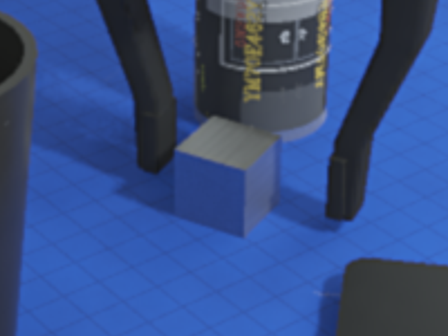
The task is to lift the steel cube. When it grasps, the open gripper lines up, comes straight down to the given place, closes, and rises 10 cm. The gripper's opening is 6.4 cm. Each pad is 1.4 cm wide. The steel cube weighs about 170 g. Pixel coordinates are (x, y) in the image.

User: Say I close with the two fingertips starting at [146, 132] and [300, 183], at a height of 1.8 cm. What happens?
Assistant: It's held firmly, and lifts cleanly.
